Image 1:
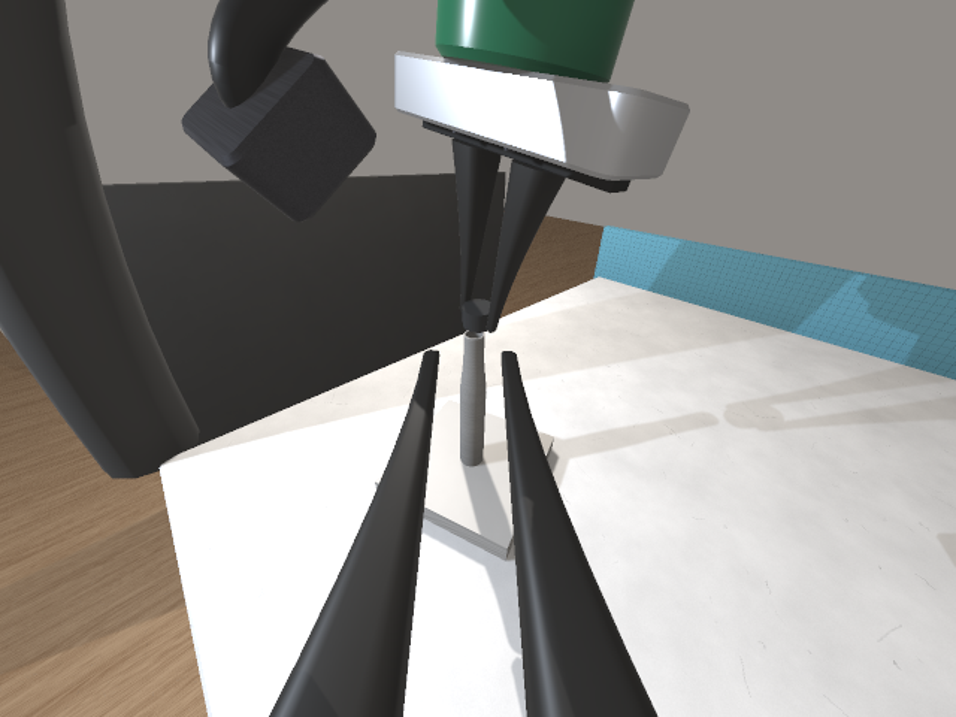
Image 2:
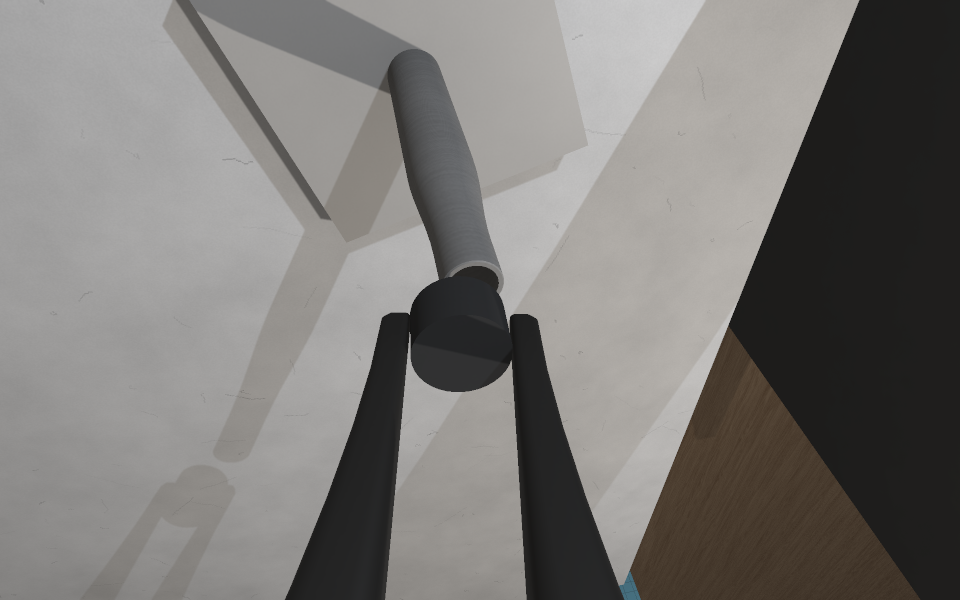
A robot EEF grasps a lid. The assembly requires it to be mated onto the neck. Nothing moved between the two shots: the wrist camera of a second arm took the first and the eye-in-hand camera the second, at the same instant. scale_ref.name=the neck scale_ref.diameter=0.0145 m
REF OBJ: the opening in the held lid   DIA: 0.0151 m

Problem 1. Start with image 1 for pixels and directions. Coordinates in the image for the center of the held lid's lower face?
(478,324)

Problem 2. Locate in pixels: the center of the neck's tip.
(474,334)

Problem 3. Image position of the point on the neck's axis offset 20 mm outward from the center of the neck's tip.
(474,307)

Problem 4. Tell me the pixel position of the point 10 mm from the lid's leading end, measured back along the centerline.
(478,311)

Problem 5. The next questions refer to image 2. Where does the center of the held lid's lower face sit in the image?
(457,314)

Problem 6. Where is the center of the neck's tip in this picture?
(473,286)

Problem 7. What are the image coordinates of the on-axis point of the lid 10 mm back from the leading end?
(460,345)

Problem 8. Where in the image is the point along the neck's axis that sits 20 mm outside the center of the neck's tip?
(491,349)

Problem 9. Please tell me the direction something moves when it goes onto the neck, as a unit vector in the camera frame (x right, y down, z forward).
[-0.19, -0.66, 0.72]

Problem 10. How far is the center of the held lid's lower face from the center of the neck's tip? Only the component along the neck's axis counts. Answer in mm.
10.4 mm

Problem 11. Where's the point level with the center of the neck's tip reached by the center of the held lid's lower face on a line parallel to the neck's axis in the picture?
(449,282)

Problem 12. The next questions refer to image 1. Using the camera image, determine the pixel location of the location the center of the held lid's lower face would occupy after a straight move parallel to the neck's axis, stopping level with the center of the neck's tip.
(477,337)

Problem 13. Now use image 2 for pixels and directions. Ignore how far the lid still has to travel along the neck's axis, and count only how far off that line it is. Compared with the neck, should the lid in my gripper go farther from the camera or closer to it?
It should go farther from the camera.

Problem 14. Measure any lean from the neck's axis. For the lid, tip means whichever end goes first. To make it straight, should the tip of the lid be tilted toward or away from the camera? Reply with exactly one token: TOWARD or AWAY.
TOWARD

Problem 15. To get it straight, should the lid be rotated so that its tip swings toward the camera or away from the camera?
Toward the camera

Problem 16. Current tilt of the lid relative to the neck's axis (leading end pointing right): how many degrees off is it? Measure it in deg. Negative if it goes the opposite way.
4
